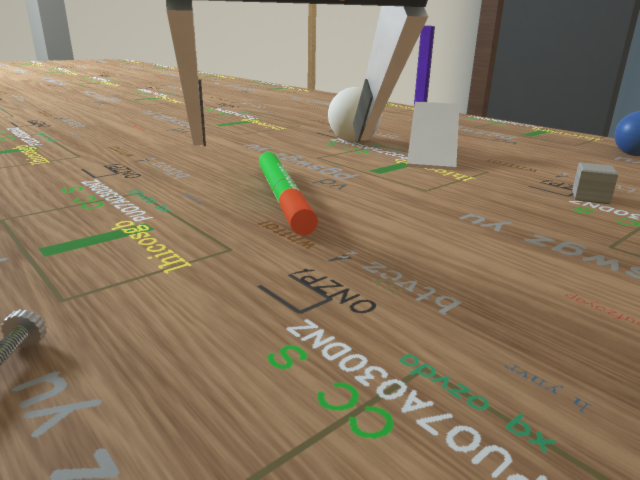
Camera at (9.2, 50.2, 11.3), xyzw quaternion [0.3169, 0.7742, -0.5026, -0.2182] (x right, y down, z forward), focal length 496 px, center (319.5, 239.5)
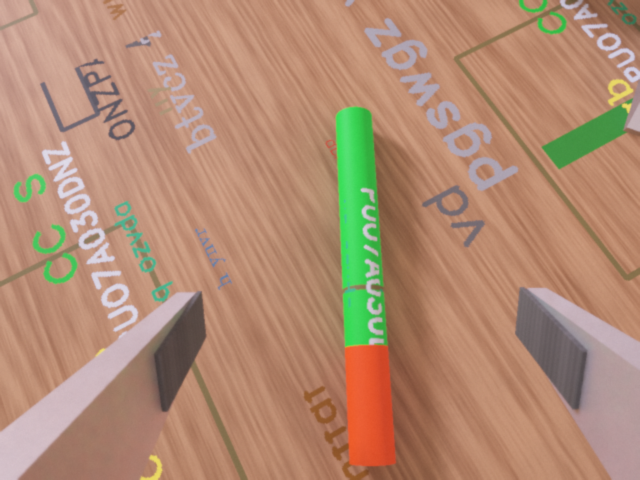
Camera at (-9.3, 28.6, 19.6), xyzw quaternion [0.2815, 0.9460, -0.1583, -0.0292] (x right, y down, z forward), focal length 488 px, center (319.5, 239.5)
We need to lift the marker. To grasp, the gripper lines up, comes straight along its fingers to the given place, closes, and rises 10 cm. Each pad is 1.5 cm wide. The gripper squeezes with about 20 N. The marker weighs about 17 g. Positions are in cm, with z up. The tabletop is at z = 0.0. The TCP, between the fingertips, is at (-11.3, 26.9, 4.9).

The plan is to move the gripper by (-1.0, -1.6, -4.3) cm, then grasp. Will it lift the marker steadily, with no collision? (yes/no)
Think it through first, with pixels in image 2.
Open fingertips: (236, 285) and (472, 282)
Their height above the table: 0.6 cm
Way in: clear.
The fingers overlap it by 1.8 cm from their tips.
Width at the pads: 1.6 cm
Once gripped, the pads press on it head-on.
Weight: about 17 g
Center of mass: (362, 271)
The pads can hold that.
Answer: yes

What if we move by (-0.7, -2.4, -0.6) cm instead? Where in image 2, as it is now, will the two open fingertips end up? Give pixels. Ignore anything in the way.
(195, 245) and (480, 241)

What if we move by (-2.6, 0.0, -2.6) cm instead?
(285, 287) and (548, 283)

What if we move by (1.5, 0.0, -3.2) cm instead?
(192, 351) and (453, 348)
